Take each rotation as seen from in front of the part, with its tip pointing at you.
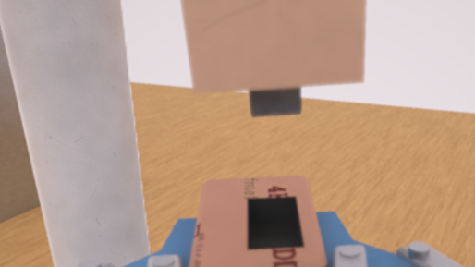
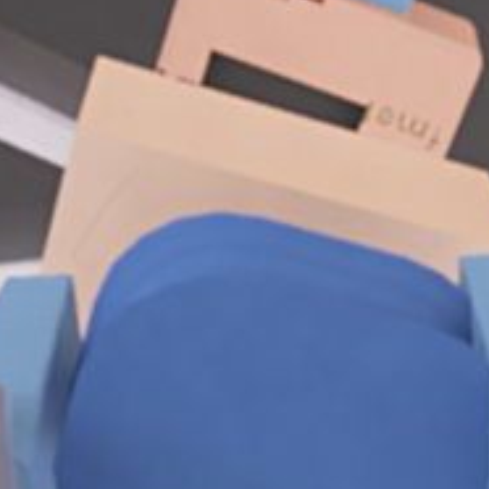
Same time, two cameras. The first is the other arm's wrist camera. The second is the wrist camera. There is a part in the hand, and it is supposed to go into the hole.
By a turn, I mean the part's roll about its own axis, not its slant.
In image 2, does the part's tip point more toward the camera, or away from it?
Away

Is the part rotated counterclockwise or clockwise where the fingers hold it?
Counterclockwise

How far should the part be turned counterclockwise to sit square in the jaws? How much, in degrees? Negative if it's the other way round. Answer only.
-20
